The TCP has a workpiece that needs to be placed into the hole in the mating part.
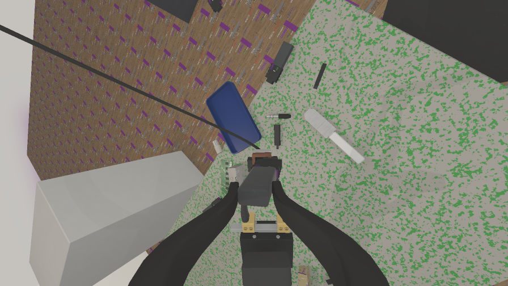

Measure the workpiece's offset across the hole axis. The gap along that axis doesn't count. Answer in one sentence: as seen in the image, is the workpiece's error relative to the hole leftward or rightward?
Its error is rightward.
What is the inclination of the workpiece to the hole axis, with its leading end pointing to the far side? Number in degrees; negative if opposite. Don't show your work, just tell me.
1
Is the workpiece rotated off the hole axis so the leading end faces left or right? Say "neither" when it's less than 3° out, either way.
Right
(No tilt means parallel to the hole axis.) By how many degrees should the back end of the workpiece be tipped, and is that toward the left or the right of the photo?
9°, toward the right.
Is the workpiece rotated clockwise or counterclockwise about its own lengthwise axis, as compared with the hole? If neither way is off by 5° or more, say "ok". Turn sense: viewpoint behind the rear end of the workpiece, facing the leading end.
ok
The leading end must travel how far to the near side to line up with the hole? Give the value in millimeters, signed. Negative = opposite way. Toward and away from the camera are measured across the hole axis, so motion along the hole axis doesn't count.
-1
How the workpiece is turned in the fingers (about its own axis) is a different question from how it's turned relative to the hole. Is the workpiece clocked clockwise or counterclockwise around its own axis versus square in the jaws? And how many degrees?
2° counterclockwise
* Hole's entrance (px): (261, 161)
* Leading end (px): (270, 161)
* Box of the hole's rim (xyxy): [254, 156, 268, 165]
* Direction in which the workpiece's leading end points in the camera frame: [0.24, -0.22, 0.95]
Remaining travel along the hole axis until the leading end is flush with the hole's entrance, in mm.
Can't tell exactly at this size: probably 0 to 15 mm. A closer look would help.
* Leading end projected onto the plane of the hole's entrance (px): (270, 160)
